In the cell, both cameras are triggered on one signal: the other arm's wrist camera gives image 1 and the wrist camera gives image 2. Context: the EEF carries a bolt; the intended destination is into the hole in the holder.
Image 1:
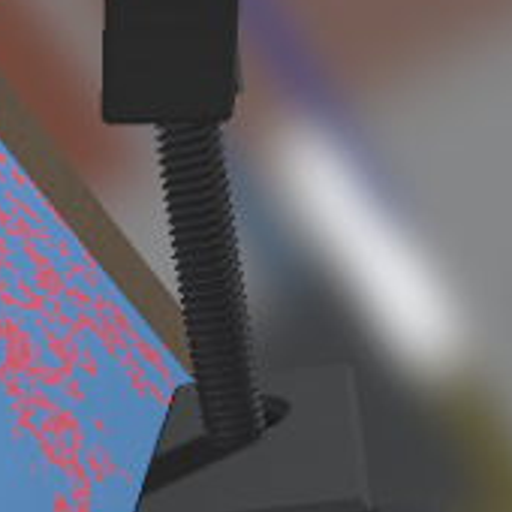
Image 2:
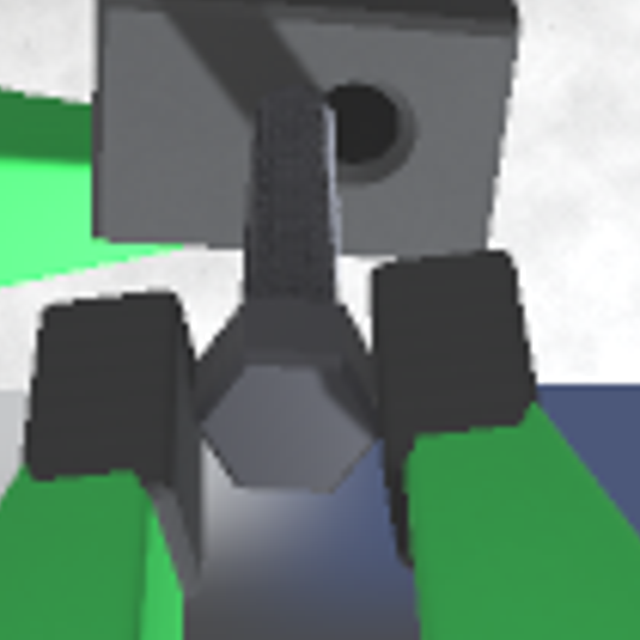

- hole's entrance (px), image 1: (246, 414)
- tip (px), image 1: (236, 433)
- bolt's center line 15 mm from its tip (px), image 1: (210, 282)
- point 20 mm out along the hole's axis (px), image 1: (215, 217)
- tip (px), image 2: (293, 119)
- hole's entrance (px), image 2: (355, 131)
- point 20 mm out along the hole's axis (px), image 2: (362, 278)
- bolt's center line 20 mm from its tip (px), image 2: (290, 265)
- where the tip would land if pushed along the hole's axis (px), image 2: (293, 118)
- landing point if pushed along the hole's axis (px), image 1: (236, 435)
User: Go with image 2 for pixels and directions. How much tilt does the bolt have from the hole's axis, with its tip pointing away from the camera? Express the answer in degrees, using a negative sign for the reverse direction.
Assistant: 0
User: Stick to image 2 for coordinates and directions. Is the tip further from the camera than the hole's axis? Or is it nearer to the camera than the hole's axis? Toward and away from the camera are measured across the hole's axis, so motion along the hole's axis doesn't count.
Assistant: nearer
